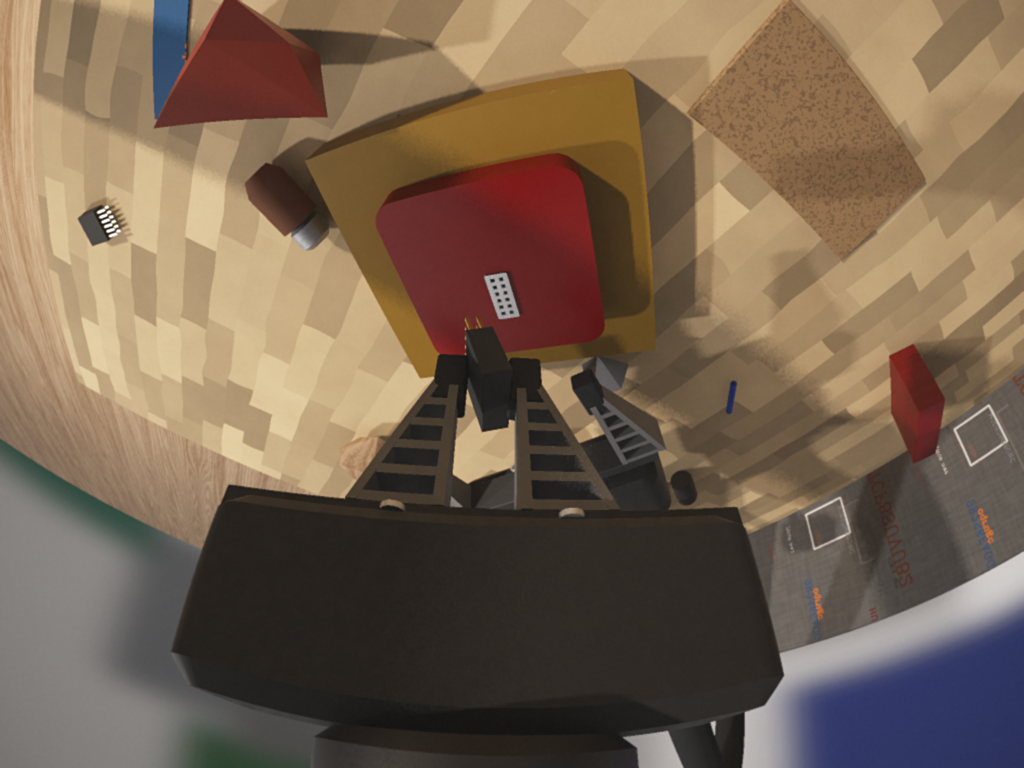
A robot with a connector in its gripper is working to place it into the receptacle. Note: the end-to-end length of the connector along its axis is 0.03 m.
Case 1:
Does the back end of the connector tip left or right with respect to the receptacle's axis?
right
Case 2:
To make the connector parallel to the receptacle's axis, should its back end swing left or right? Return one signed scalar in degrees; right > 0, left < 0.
-19
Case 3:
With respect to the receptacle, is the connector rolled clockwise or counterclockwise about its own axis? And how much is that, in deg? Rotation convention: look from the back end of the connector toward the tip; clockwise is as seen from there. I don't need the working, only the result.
18° clockwise
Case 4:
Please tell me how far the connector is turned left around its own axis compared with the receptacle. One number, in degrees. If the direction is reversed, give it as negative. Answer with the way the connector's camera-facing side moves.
-18
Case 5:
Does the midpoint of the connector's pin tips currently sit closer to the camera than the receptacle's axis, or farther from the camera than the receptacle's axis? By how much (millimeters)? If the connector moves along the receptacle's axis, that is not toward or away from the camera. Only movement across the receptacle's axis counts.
15.3 mm closer
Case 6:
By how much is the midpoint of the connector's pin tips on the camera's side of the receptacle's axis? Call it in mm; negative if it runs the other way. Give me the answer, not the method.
15.3
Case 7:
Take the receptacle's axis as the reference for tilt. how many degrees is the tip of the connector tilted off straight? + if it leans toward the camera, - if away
-10°
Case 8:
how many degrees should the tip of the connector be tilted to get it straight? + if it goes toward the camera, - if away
+10°
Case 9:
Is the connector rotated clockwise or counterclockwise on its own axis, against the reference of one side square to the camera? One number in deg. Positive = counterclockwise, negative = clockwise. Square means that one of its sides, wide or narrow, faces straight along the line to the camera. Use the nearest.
-17
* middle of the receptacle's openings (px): (502, 296)
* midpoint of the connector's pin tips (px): (472, 340)
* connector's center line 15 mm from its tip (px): (483, 369)
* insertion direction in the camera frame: [0.06, -0.75, 0.65]
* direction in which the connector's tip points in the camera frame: [-0.29, -0.64, 0.71]
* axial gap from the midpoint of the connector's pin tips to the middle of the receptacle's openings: 43.4 mm
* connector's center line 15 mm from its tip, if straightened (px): (466, 375)
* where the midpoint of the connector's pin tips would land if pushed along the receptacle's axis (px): (485, 263)
